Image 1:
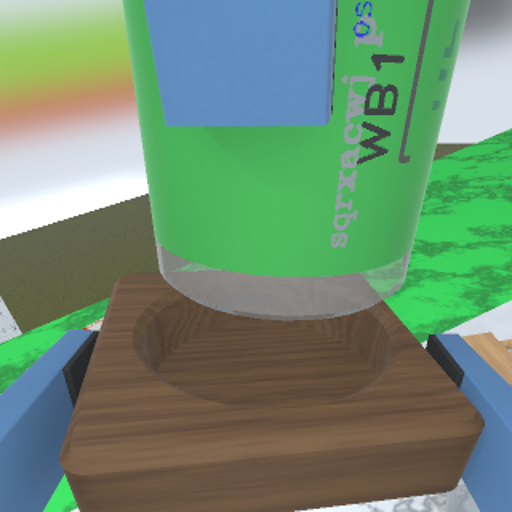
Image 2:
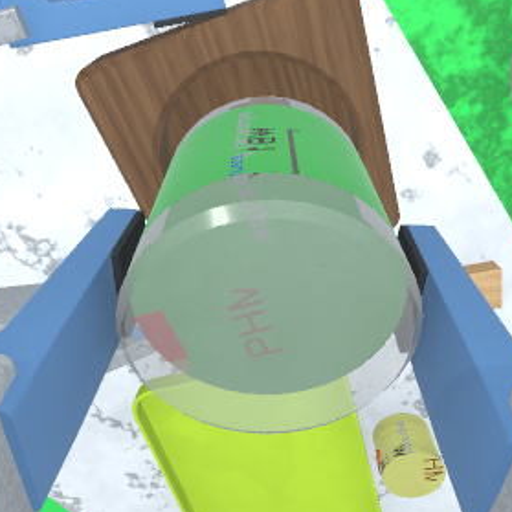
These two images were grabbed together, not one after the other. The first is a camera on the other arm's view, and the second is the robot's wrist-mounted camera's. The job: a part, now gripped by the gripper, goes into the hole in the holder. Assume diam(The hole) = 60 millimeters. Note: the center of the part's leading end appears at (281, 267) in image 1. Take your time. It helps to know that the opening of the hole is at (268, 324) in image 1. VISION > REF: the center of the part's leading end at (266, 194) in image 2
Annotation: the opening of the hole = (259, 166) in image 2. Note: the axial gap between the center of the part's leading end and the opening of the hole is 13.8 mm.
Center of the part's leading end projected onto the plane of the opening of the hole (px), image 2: (265, 174)

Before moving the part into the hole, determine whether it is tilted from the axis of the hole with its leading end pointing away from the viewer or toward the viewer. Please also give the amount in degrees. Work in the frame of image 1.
0 degrees
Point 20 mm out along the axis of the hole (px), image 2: (259, 196)
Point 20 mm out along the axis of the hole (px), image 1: (270, 242)
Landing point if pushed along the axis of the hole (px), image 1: (279, 321)

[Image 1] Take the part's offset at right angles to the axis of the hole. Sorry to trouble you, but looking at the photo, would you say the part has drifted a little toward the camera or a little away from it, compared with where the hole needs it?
away
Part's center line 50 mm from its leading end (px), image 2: (269, 307)
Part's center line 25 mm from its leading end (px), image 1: (287, 142)
